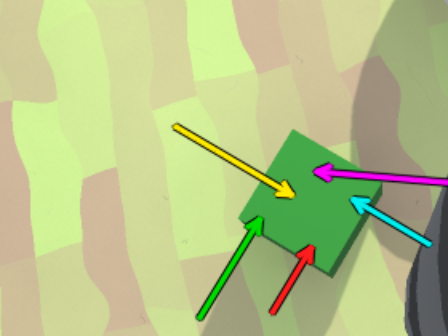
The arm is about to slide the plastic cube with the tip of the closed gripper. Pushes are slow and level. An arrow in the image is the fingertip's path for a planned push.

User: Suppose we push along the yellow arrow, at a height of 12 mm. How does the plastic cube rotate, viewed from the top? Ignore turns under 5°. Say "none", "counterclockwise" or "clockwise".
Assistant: none
